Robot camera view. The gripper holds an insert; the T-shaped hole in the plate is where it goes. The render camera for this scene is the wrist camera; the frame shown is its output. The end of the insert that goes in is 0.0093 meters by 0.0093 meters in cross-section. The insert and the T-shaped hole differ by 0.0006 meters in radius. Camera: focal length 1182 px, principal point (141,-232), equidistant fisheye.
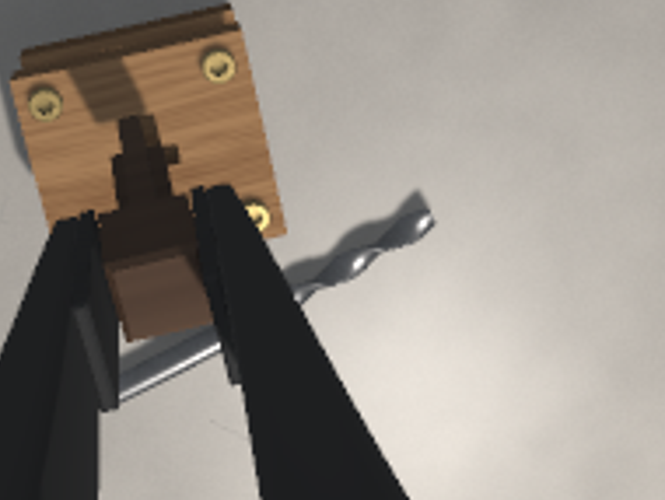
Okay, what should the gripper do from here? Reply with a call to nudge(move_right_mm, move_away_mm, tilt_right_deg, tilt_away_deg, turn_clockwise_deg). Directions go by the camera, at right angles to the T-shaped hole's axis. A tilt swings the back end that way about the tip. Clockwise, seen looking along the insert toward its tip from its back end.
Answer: nudge(2.3, 3.2, -4, -5, 0)
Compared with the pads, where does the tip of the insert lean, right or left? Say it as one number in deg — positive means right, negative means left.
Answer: -3
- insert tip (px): (133,140)
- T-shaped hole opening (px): (146,143)
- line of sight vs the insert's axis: 23°
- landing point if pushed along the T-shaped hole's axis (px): (133,126)
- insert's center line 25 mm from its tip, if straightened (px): (133,187)
